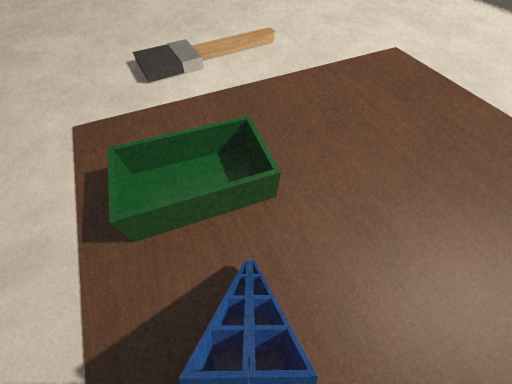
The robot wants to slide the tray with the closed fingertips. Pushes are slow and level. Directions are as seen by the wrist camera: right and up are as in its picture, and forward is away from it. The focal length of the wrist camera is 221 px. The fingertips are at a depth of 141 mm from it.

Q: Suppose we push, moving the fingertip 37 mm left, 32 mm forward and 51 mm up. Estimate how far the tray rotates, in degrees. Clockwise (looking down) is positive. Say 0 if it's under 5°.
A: 0

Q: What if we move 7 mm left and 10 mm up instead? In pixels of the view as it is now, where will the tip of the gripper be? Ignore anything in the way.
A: (238, 251)
